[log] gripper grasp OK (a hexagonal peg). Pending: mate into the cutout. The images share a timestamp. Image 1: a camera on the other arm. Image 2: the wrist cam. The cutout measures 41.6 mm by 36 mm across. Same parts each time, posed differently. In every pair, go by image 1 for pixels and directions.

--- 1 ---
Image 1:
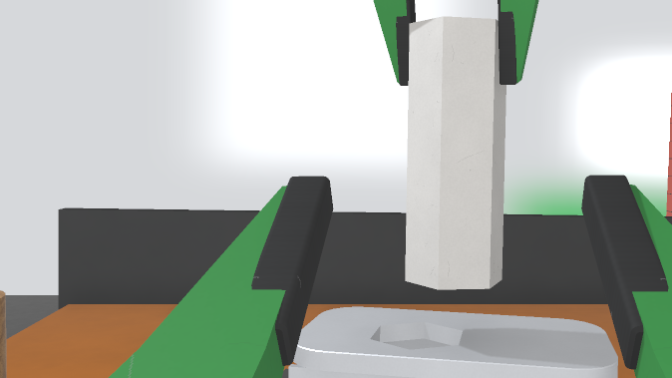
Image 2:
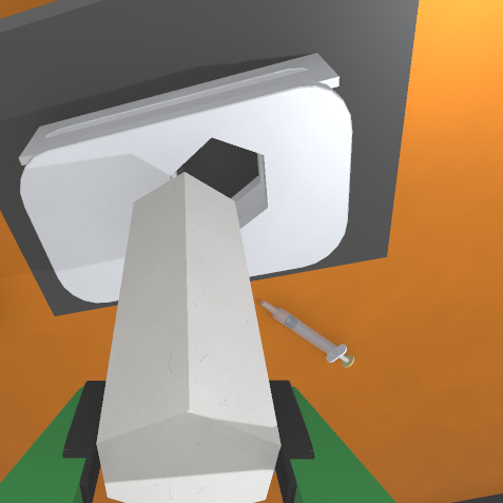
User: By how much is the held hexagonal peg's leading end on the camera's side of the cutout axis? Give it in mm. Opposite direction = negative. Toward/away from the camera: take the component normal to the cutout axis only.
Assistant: 2
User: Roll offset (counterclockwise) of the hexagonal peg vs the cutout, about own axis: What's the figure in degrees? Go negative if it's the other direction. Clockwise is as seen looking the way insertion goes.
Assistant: -12

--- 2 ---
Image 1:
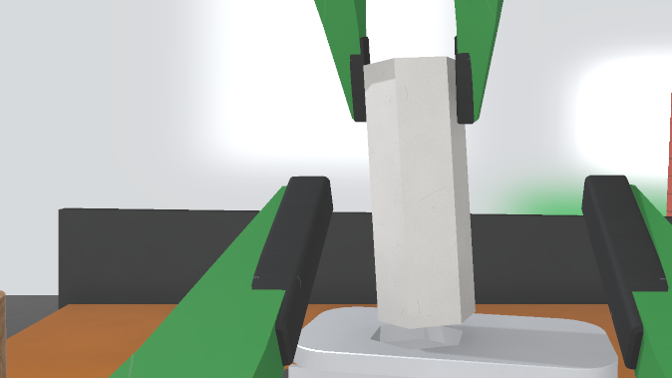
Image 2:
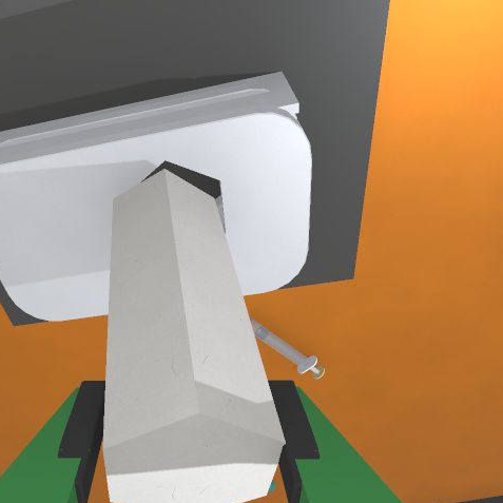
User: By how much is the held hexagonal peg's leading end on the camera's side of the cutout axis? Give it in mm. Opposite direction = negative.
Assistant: 2
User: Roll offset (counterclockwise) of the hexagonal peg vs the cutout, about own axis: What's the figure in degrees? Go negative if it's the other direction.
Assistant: -12

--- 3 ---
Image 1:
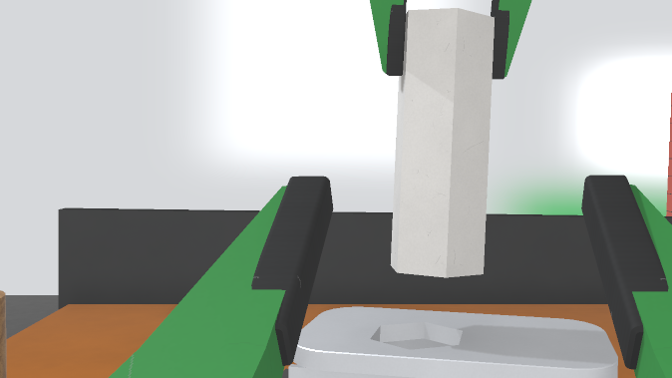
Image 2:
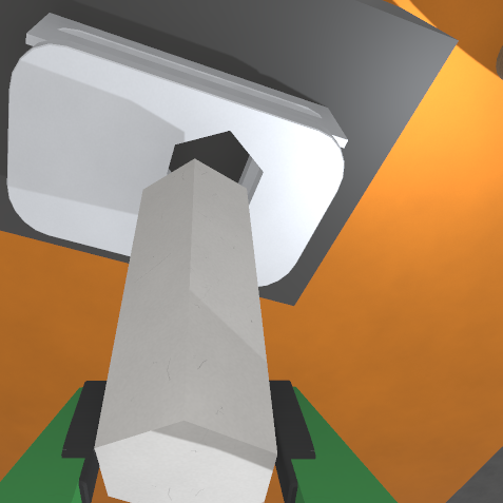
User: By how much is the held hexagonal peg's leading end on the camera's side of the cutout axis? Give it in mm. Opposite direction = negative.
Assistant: 0
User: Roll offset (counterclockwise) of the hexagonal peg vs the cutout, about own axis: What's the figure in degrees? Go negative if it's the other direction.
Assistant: 18

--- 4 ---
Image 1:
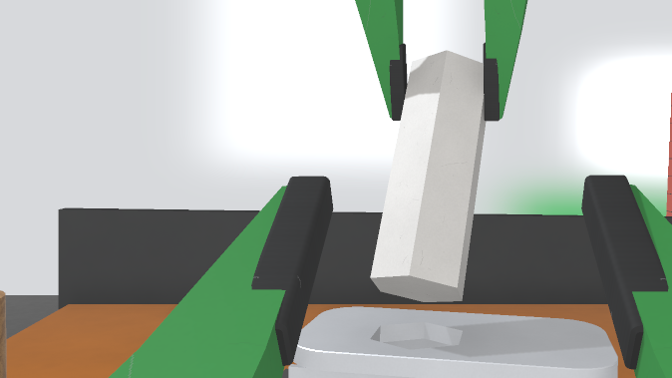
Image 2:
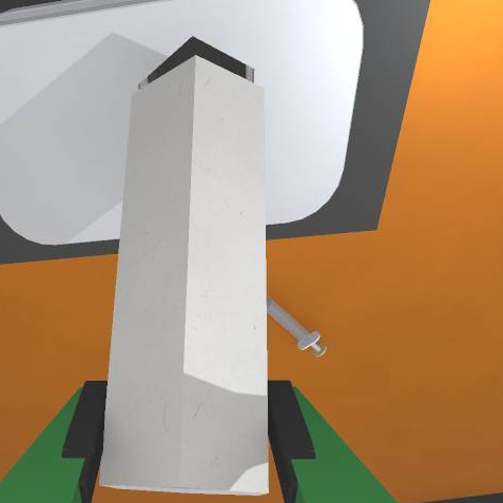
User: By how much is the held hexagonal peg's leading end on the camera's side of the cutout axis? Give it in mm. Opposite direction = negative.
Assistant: 4
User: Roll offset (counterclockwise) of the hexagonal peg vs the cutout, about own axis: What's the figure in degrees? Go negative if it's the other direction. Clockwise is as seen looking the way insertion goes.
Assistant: -3

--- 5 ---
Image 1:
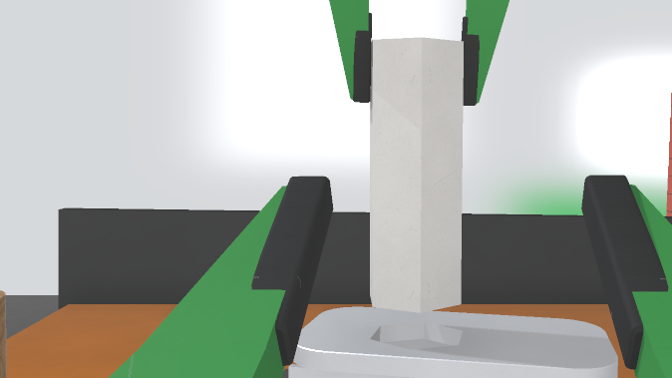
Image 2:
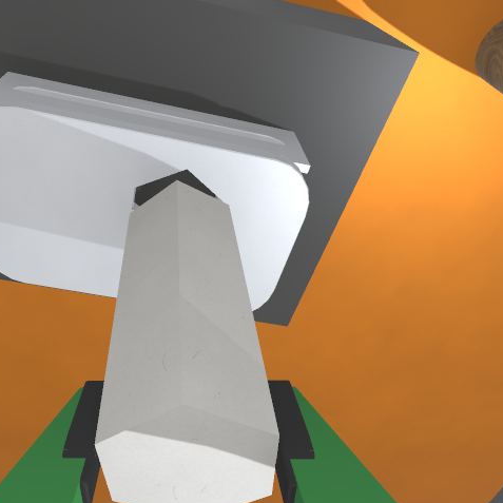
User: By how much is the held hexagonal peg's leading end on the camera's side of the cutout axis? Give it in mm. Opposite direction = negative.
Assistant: 2
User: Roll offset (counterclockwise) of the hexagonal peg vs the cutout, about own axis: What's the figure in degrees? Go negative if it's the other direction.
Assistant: 15
